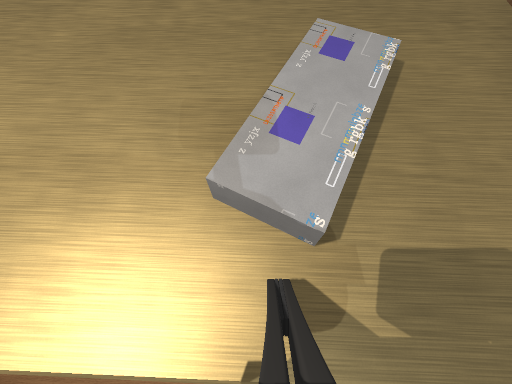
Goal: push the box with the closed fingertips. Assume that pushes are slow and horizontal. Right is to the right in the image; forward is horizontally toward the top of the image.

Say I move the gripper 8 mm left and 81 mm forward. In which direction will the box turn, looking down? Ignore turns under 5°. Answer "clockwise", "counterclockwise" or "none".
clockwise

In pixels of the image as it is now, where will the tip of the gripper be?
(261, 152)

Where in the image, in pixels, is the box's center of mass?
(316, 111)
